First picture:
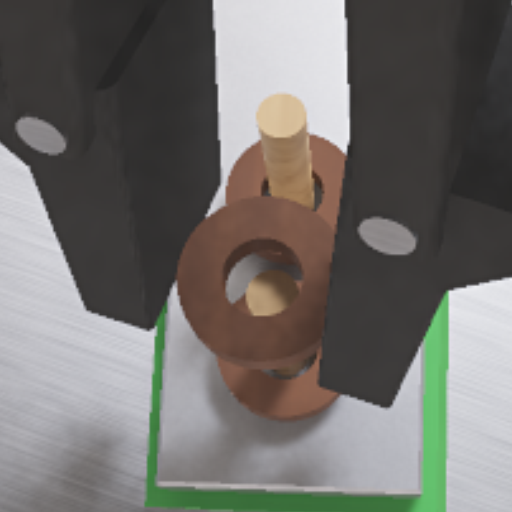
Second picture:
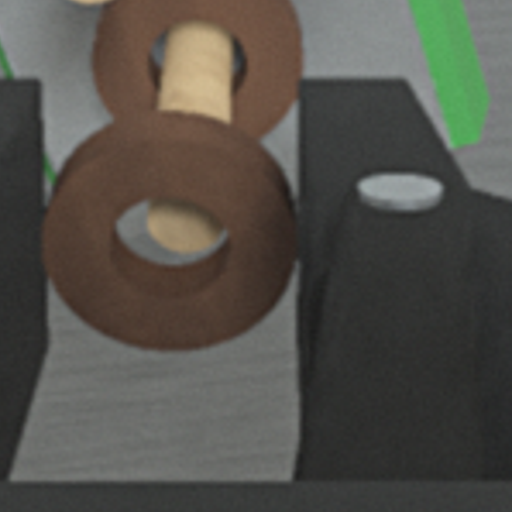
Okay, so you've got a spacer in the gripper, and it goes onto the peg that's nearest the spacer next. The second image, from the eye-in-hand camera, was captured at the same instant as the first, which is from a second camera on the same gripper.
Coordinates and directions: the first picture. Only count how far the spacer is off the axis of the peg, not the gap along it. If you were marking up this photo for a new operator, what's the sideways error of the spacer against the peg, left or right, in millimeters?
Left, 0.6 mm
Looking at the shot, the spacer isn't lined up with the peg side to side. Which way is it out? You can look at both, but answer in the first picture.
Left
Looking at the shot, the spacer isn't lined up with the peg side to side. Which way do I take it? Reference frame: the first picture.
Right
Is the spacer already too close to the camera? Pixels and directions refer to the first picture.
No
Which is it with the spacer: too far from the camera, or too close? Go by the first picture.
Too far from the camera, 1.0 mm.
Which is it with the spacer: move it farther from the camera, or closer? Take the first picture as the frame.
Move it closer to the camera, 1.0 mm.
